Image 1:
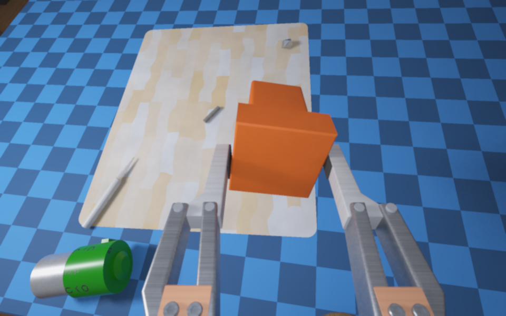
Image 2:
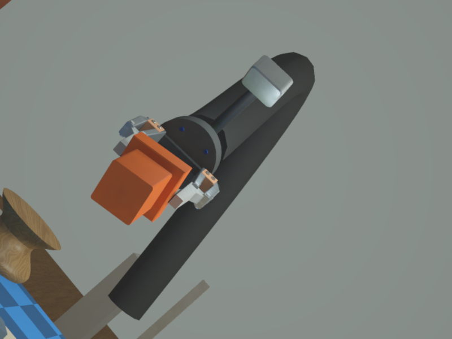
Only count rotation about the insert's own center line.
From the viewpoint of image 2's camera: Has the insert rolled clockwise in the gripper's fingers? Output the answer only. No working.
No
